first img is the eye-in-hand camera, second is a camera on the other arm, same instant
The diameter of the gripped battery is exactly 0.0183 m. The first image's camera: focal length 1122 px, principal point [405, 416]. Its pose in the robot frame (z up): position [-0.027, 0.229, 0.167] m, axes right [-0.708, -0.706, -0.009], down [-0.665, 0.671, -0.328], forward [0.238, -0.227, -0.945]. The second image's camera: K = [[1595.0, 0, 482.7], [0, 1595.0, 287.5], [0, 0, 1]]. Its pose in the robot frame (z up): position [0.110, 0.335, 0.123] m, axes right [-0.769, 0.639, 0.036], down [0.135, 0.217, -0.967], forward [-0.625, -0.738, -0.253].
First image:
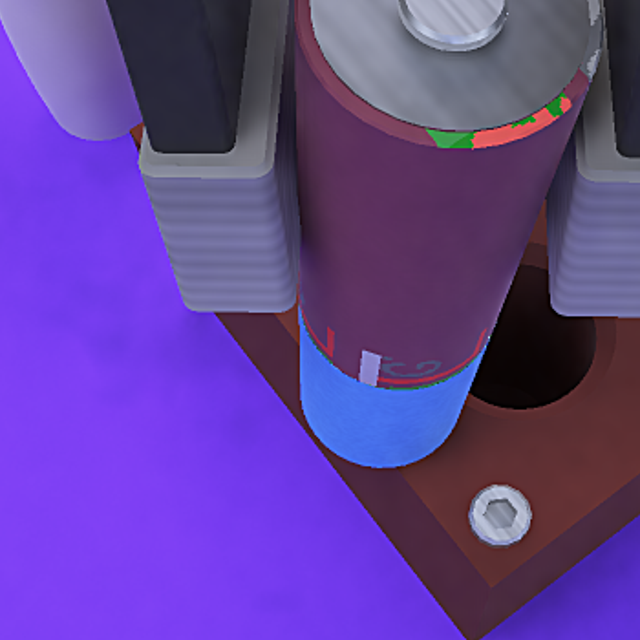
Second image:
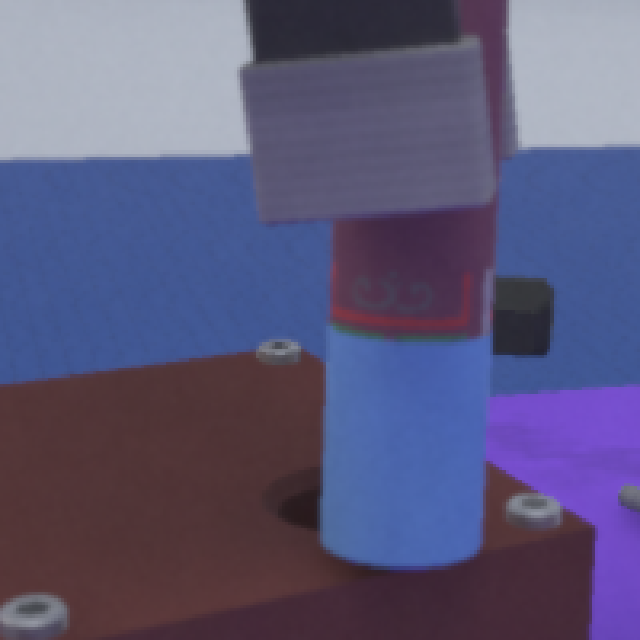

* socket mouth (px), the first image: [518, 328]
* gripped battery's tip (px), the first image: [381, 391]
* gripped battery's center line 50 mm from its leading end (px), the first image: [425, 149]
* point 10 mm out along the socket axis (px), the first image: [526, 290]
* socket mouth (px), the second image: [353, 497]
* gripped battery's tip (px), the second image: [401, 543]
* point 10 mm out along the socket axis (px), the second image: [354, 421]
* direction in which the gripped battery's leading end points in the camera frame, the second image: [-0.05, 0.99, 0.16]
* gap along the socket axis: 1 mm
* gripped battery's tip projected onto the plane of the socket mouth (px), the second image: [400, 554]
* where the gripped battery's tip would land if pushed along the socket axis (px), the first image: [381, 395]

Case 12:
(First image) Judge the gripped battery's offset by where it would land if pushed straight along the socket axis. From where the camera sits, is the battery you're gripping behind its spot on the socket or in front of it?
In front

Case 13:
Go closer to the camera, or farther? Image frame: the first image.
Farther.

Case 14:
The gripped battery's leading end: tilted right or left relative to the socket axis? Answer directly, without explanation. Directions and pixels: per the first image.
left

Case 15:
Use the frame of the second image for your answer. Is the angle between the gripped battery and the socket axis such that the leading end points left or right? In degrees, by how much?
left, 1 degree
